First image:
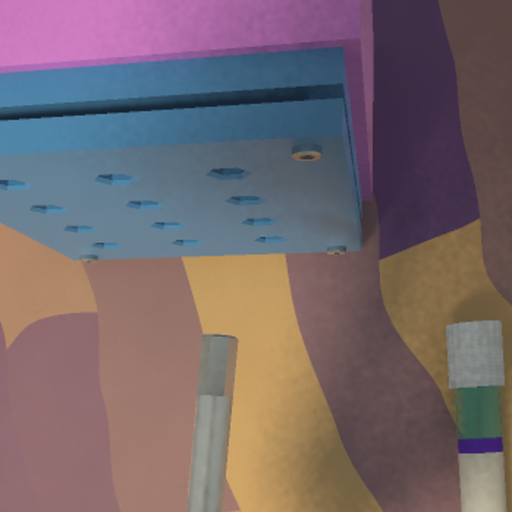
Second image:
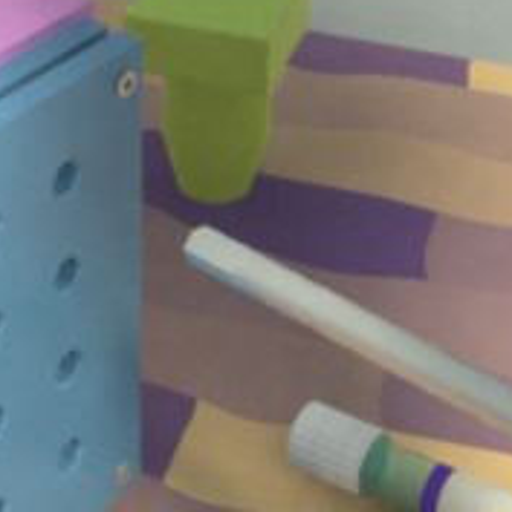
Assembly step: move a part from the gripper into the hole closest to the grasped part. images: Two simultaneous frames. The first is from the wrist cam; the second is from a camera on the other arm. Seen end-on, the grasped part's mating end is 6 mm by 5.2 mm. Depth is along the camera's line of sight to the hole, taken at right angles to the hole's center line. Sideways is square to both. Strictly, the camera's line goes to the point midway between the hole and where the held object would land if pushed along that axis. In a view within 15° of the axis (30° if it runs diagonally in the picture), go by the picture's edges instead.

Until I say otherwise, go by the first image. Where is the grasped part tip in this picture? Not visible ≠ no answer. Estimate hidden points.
(220, 335)
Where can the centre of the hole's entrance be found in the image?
(228, 173)
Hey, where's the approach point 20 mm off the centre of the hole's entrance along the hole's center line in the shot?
(228, 295)
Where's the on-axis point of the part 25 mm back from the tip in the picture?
(206, 485)
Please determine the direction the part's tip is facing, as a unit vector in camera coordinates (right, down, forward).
[0.09, -1.00, -0.04]
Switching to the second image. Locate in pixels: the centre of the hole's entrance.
(67, 179)
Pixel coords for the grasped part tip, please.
(195, 242)
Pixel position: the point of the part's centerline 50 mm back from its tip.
(466, 387)
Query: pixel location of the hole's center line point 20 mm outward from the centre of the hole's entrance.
(166, 223)
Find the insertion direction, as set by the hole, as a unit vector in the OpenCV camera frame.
[-0.77, -0.25, 0.58]
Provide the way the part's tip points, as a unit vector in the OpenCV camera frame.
[-0.72, -0.27, 0.64]
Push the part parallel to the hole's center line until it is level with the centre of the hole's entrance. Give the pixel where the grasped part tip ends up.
(62, 182)
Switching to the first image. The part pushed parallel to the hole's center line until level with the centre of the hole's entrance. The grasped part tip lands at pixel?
(221, 174)
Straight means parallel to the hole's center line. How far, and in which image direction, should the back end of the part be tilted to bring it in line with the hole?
5° to the right
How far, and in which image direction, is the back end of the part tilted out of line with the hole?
5° to the left
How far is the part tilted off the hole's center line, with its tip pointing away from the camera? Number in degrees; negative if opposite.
-1
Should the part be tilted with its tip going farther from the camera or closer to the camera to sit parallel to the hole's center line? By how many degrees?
Farther, 1°
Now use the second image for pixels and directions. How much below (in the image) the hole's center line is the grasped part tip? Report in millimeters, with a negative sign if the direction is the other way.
1
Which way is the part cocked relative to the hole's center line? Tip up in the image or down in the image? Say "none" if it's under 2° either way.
Up
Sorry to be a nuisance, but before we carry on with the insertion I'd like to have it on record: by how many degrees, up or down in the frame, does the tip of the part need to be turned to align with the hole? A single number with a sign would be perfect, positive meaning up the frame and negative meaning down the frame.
-3°
